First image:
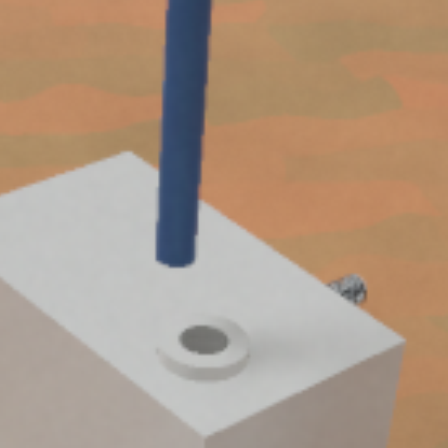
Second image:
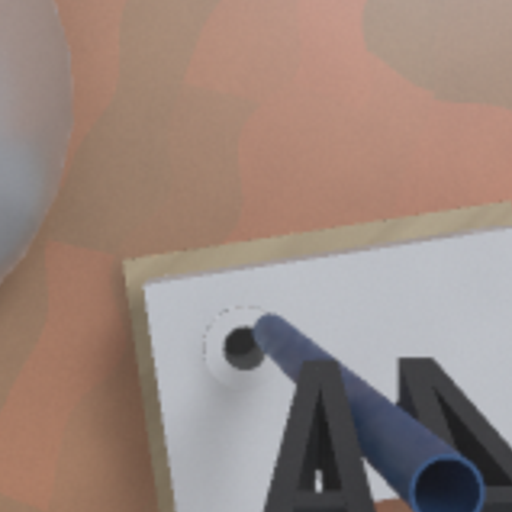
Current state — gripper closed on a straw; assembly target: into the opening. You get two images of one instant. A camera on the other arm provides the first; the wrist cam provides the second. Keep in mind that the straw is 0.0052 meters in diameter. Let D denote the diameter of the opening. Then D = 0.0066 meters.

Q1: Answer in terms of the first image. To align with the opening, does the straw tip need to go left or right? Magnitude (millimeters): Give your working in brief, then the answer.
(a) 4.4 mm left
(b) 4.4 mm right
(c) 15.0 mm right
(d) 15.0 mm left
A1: Tip at [175, 257], opening at [204, 339]
Gap along the axis ≈ 11.9 mm
Pushed straight in, it lands at [171, 333]
Its miss has a component of 33.0 px left
Scale that way ≈ 7.52 px/mm
Offset = 33.0 / 7.52 = 4.4 mm
Final answer: b
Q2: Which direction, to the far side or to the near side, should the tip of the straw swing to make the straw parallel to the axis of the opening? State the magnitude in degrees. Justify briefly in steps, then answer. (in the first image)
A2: If it were straight, the straw would be seen about 57° from end-on
It's seen about 60° from end-on
Its tail end leans 60 - 57 = 3° to the far side, so its tip points to the near side
Final answer: Far side, 3 degrees
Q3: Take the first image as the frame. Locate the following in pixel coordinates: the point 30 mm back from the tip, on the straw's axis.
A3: [188, 30]
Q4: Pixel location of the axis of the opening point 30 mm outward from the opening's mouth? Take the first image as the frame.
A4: [218, 137]
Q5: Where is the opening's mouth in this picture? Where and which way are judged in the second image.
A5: [245, 348]
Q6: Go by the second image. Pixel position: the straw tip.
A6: [271, 331]
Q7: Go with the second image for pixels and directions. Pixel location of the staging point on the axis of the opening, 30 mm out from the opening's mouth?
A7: [254, 364]
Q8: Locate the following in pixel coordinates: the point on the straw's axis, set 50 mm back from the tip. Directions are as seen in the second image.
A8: [315, 372]
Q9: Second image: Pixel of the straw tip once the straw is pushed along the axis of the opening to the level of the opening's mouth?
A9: [266, 327]
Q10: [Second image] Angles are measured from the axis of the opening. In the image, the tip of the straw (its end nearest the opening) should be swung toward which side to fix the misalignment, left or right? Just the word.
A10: right
